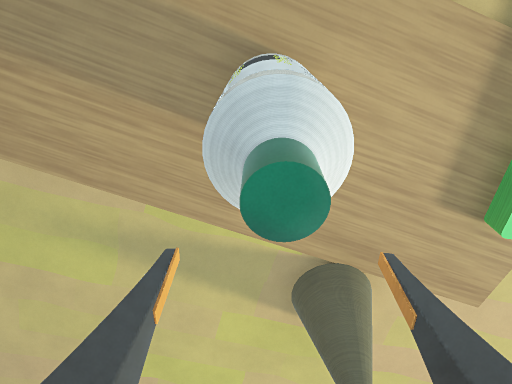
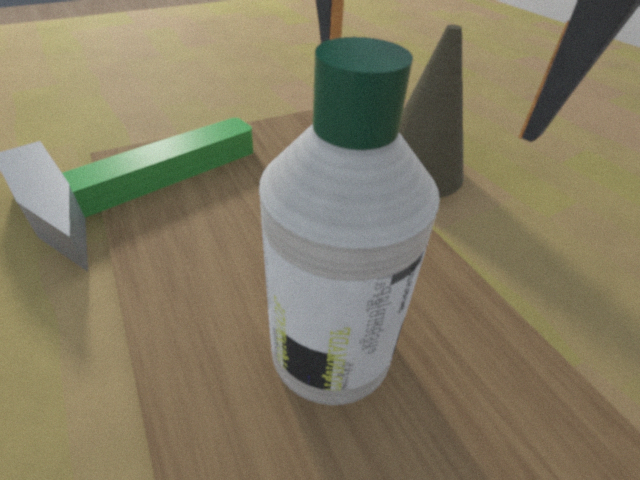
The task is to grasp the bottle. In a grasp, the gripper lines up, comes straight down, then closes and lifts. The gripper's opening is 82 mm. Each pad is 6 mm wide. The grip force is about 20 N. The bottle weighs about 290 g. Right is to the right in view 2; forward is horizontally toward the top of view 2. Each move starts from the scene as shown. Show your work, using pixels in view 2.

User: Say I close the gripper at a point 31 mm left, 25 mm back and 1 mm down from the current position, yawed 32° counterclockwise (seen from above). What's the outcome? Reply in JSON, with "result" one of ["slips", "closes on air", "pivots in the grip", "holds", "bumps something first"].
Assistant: Open fingertips: (216, 108) and (462, 142)
Their height above the table: 131 mm
Way in: clear.
The fingers overlap it by 24 mm from their tips.
Width at the pads: 29 mm
Once gripped, the pads press on it head-on.
Weight: about 290 g
Center of mass: (340, 268), 1 mm horizontally from the middle of where it's gripped
The pads can hold that.
Answer: {"result": "holds"}

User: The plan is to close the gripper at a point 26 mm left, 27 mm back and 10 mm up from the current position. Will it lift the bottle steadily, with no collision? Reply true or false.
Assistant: Open fingertips: (265, 57) and (474, 149)
Their height above the table: 142 mm
Way in: clear.
The fingers overlap it by 12 mm from their tips.
Width at the pads: 27 mm
Once gripped, the pads press on it head-on.
Weight: about 290 g
Center of mass: (340, 268), 2 mm horizontally from the middle of where it's gripped
The pads can hold that.
Answer: true

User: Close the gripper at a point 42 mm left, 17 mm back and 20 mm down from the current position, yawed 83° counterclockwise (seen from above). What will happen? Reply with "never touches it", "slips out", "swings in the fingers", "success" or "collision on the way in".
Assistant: Open fingertips: (201, 199) and (380, 128)
Their height above the table: 112 mm
Way in: clear.
The fingers overlap it by 15 mm from their tips.
They meet a corner or a slope.
That's too steep for friction to hold.
Answer: slips out

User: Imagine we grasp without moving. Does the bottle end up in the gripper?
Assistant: Open fingertips: (335, 60) and (521, 134)
Their height above the table: 132 mm
Way in: clear.
Between the pads: nothing. They close 19 mm to the side of it.
Answer: No

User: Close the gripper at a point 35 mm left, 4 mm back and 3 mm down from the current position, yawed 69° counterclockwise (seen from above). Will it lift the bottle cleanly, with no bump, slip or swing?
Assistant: Open fingertips: (211, 120) and (414, 86)
Their height above the table: 129 mm
Way in: clear.
Between the pads: nothing. They close 7 mm to the side of it.
Answer: No
